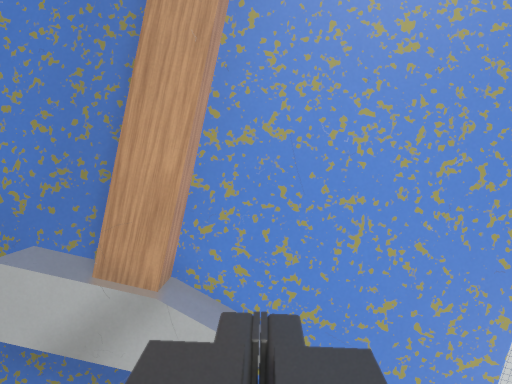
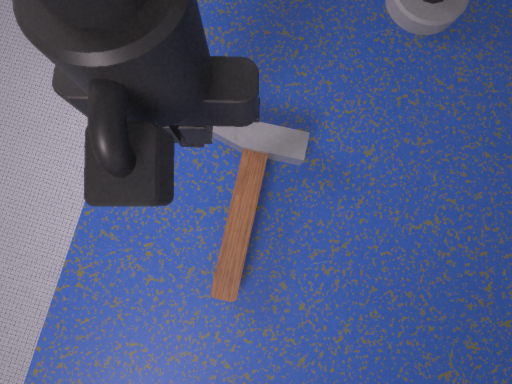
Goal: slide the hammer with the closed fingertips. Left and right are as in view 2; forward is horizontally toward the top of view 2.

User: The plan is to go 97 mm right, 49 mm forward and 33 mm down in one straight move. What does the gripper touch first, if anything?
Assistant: Nothing
